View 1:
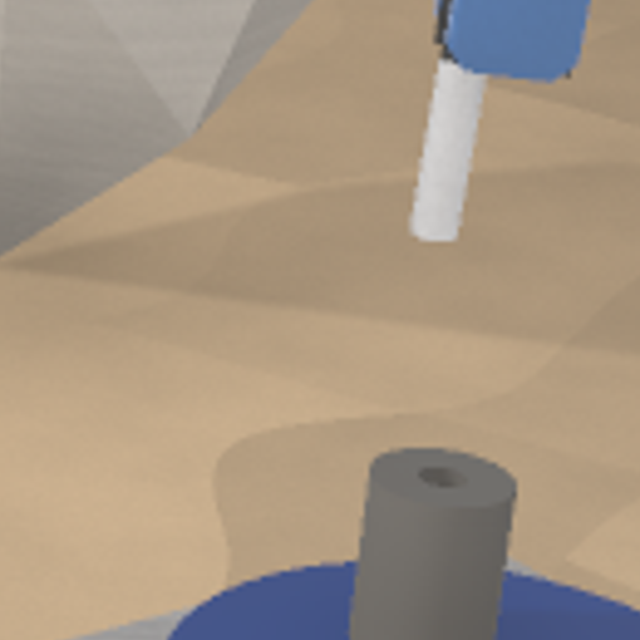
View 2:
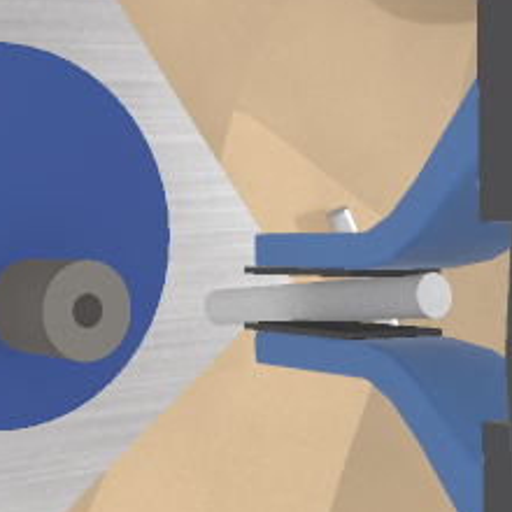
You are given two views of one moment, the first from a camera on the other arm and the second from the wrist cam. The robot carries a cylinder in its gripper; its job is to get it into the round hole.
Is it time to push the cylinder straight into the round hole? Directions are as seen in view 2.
No. Tilt the cylinder's tail end 4.2° down in the image and 2.2° away from the camera, pivoting on its tip. Shift the cylinder 1.8 mm down in the image and 3.9 mm toward the camera. Then push it straight in.
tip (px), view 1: (433, 232)
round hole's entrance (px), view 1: (443, 477)
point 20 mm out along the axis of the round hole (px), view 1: (471, 271)
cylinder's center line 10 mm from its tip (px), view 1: (452, 126)
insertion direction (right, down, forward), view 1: [-0.10, 0.93, 0.35]
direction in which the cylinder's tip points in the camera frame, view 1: [-0.13, 0.90, 0.42]
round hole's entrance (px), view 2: (87, 310)
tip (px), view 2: (219, 307)
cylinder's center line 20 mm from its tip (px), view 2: (330, 301)
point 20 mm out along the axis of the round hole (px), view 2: (172, 318)
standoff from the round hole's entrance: 23.8 mm
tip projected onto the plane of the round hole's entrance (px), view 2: (113, 299)
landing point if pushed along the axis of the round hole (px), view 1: (400, 479)
